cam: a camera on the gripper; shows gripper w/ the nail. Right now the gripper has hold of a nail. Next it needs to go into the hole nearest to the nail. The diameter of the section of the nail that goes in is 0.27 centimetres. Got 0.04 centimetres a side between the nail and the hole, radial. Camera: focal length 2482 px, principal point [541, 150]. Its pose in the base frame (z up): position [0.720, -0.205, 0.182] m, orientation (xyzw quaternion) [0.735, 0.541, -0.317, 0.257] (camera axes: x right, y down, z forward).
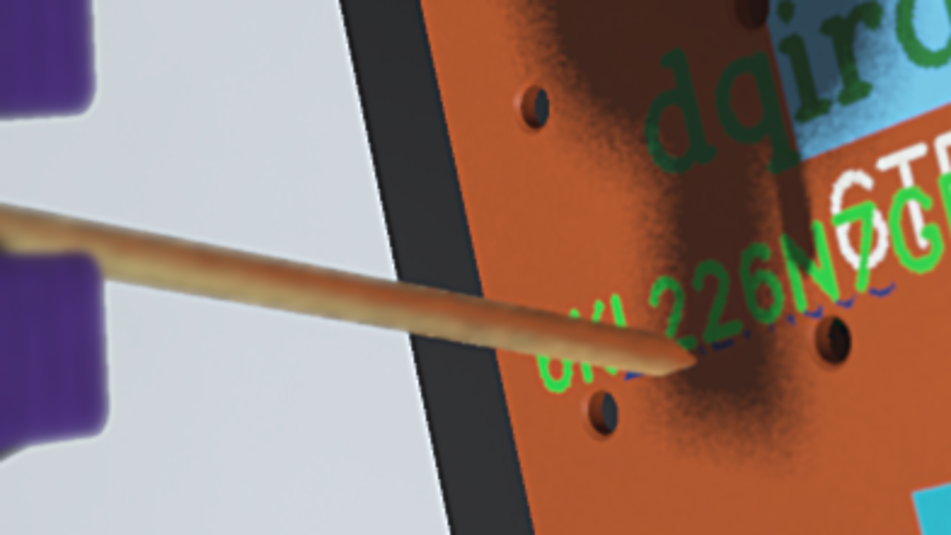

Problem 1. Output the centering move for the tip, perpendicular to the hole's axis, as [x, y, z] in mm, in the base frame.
[-0.5, -2.1, 0.0]
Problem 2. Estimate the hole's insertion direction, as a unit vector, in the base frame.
[0.00, 0.00, -1.00]
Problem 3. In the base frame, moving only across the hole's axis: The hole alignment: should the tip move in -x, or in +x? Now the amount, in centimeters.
-x, 0.05 cm
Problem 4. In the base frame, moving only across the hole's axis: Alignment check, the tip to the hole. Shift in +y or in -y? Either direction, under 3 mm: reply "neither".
neither
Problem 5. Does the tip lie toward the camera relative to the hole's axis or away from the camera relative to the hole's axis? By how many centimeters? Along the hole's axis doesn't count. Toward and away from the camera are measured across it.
Toward, 0.22 cm
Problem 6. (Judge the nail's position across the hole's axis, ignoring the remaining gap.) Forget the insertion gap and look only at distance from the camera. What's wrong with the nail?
Too close to the camera.
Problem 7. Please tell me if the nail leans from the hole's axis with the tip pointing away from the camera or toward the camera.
Away
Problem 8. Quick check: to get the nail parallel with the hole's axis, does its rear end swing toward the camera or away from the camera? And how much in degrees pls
Away, 12°
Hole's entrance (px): [828, 340]
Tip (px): [693, 361]
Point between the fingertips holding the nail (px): [25, 185]
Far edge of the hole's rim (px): [810, 343]
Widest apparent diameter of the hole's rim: 50 px
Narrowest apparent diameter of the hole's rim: 37 px
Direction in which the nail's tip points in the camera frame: [0.60, 0.17, 0.78]
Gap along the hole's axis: 1.57 cm
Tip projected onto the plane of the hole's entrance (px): [852, 340]
